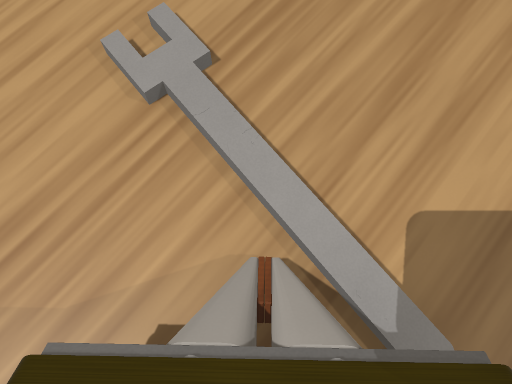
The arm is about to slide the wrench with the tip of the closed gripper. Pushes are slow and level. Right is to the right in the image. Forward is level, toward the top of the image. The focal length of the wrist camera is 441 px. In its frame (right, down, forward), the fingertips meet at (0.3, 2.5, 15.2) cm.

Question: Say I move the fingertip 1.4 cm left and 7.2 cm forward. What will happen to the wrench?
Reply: It slides along with almost no turn.
